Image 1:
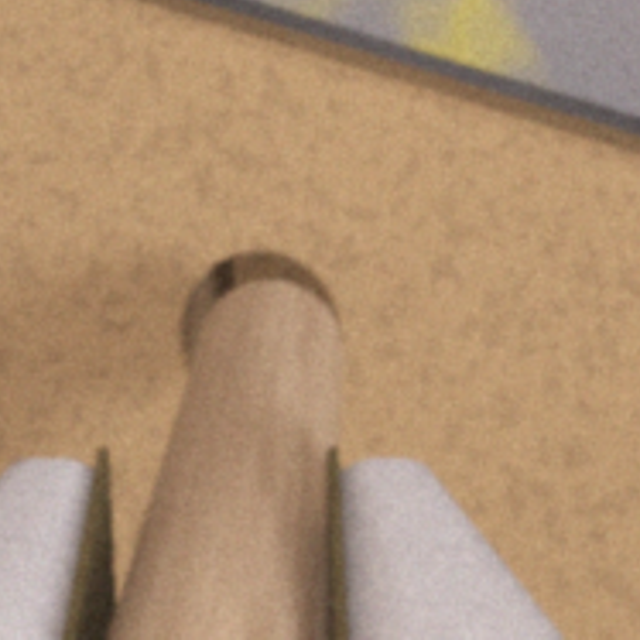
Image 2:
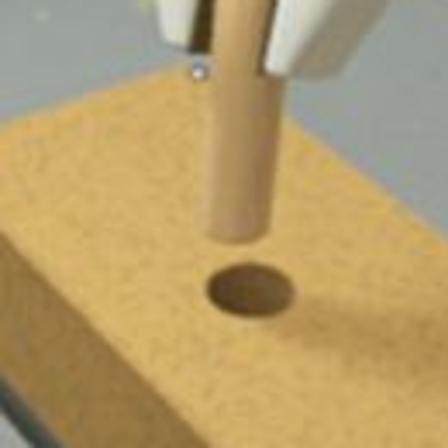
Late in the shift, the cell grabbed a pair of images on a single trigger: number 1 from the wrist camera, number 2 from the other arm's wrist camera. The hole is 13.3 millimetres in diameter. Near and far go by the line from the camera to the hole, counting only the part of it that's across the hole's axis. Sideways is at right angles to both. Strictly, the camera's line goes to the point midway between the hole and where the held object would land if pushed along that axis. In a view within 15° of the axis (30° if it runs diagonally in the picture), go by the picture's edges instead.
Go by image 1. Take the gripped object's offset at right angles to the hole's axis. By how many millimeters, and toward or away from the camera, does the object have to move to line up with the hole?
2.8 mm away from the camera.
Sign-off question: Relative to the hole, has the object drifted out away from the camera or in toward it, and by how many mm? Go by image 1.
In toward the camera, 2.8 mm
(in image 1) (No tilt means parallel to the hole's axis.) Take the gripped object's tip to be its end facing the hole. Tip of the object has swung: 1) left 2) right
1
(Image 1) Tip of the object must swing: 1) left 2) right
2
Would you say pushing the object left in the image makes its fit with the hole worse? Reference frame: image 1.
No
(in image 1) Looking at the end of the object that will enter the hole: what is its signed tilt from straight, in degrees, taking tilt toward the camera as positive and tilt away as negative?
8°
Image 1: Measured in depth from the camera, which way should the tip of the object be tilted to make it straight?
Away from the camera
